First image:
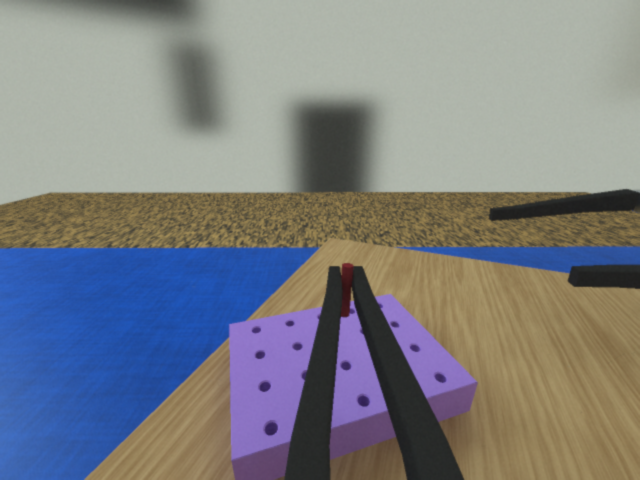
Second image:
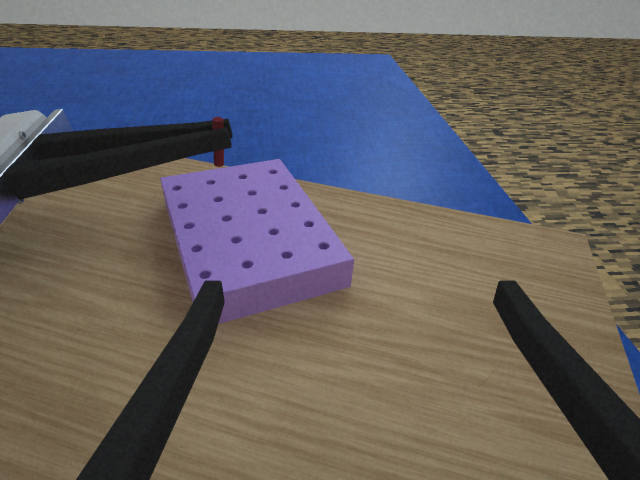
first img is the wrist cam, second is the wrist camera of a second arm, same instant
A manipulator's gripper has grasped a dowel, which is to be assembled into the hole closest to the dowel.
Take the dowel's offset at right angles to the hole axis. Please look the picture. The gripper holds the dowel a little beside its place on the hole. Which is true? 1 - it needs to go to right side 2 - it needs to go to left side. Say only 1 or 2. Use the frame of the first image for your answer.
1
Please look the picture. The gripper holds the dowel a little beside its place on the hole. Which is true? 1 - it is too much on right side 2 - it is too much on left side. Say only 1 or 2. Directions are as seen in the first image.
2
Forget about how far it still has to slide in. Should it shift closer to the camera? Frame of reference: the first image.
No
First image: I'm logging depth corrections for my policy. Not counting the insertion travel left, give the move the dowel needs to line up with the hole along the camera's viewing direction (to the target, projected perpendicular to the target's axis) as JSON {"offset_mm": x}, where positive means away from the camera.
{"offset_mm": 2}
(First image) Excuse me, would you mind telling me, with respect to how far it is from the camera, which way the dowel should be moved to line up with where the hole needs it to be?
Farther from the camera
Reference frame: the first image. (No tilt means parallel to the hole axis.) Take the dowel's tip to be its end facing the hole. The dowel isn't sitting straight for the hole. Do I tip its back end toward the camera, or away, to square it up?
Toward
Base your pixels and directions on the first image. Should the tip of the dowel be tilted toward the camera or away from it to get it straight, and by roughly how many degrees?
Away from the camera, 5°
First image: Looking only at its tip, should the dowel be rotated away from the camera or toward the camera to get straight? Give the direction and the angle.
Away from the camera, 5°
